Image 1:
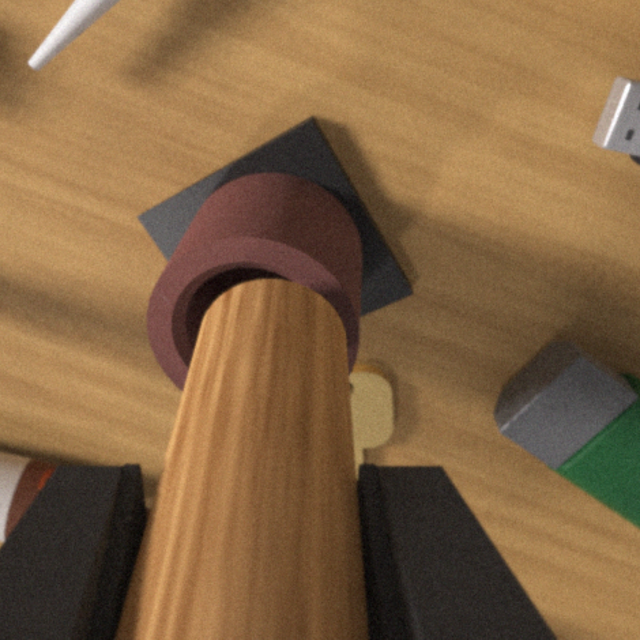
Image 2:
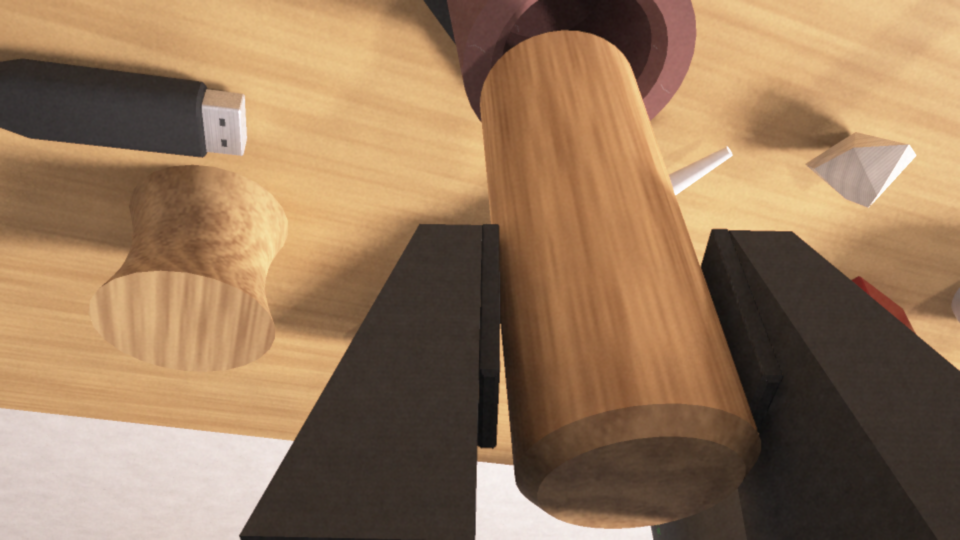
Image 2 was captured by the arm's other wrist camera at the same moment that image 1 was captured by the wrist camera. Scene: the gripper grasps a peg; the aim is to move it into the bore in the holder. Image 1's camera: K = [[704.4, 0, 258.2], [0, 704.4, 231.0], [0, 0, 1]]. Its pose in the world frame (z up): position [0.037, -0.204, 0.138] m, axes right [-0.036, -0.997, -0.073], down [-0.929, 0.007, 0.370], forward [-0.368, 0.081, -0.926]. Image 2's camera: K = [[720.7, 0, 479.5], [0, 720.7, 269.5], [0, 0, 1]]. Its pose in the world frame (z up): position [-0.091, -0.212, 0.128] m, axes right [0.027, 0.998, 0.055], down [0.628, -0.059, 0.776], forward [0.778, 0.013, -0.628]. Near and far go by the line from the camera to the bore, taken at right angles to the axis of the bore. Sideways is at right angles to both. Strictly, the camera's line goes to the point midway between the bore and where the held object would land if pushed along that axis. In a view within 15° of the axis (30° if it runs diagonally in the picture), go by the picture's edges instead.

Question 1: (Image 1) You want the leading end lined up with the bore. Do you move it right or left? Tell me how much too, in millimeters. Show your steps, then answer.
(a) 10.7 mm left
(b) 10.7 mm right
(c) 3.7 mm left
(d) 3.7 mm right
Leading end at [273, 337], bore at [250, 334]
Gap along the axis ≈ 4.0 mm
Pushed straight in, it lands at [276, 324]
Its miss has a component of 21.8 px right
Scale that way ≈ 5.9 px/mm
Offset = 21.8 / 5.9 = 3.7 mm
So: c

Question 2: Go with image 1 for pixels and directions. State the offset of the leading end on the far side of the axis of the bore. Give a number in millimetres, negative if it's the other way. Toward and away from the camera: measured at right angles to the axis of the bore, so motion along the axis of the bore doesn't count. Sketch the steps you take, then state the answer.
Image 1: leading end at [273, 337], bore at [250, 334]
Image 2: leading end at [555, 93], bore at [579, 62]
Let g be the gap along the axis, d the offset away from image 1's camera, and s the offset to the right in image 1
s ≈ 3.7 mm
In image 1 it looks -0.7 mm out along the axis: 0.56 g + 0.83 d - 0.02 s = -0.7
In image 2 it looks 2.8 mm out along the axis: 0.58 g - 0.65 d - 0.49 s = 2.8
Solving: g = 4.0 mm, d = -3.5 mm
So: -3.5
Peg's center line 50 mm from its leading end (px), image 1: [246, 615]
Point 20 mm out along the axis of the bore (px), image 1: [229, 409]
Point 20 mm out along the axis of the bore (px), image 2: [611, 143]
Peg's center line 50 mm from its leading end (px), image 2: [613, 363]
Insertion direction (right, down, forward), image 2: [-0.13, -0.74, 0.66]
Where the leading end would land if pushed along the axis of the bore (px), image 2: [550, 78]
